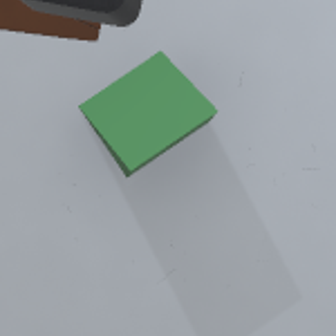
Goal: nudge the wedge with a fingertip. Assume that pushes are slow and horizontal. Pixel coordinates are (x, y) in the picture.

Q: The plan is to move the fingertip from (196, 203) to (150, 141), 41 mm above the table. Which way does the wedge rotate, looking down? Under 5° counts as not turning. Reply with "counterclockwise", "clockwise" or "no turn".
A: clockwise

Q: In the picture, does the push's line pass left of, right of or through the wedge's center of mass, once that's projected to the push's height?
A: Left of it

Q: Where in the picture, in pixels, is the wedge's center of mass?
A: (152, 121)
